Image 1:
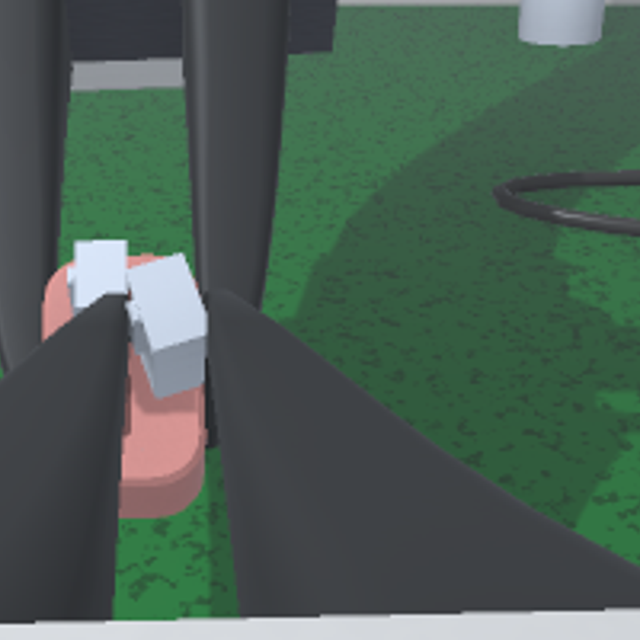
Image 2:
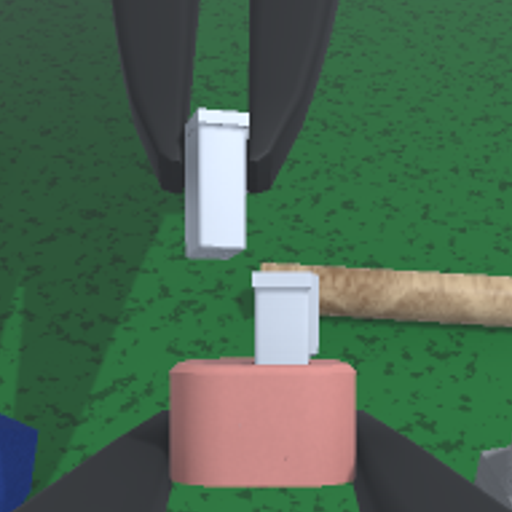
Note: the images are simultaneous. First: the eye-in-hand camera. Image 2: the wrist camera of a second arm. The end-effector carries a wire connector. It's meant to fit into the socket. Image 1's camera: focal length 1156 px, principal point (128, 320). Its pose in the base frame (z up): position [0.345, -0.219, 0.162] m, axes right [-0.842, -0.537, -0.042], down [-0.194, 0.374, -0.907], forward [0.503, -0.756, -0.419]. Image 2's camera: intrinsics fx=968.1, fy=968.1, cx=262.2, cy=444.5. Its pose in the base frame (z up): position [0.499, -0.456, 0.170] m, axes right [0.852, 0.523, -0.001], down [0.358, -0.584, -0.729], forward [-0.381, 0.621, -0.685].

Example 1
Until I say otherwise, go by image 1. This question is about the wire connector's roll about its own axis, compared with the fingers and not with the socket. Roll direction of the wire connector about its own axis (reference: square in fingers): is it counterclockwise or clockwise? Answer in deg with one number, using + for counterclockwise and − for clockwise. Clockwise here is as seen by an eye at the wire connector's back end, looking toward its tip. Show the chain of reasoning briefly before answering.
Across its tip, its midline runs from (144, 367) to (193, 352)
Square in the fingers, that would run from (143, 361) to (194, 359)
So it's rolled about 17° counterclockwise
Answer: +17
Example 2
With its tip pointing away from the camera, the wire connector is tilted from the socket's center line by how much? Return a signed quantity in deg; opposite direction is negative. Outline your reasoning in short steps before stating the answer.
If it were straight, the wire connector would be seen about 26° from end-on
It's seen about 22° from end-on
Its back end leans 26 - 22 = 4° closer to the camera, so its tip points farther from the camera
Answer: +4
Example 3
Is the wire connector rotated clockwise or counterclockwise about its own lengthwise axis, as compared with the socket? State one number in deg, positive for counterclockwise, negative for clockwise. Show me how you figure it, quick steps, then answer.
Across its tip, its midline runs from (144, 367) to (193, 352)
Matched to the socket, that would run from (143, 361) to (194, 359)
So it's rolled about 17° counterclockwise
Answer: +17
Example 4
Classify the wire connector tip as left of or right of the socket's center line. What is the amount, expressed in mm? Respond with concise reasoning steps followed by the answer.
Tip at (168, 360), socket at (105, 404)
Gap along the axis ≈ 16.8 mm
Pushed straight in, it lands at (170, 407)
Its miss has a component of 64.1 px right
Scale that way ≈ 6.33 px/mm
Offset = 64.1 / 6.33 = 10.1 mm
Answer: right, 10.1 mm
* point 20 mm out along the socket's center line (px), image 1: (97, 347)
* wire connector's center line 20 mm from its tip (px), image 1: (168, 303)
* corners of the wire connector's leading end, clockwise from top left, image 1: (133, 336), (181, 321), (205, 384), (155, 400)
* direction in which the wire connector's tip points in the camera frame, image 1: [0.04, 0.40, 0.92]
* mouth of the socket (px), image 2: (279, 360)
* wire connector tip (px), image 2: (215, 253)
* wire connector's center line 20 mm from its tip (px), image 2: (214, 126)
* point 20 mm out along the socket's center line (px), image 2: (279, 232)
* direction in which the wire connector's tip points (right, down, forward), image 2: [0.01, 1.00, 0.03]
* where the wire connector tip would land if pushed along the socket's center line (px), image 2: (215, 360)
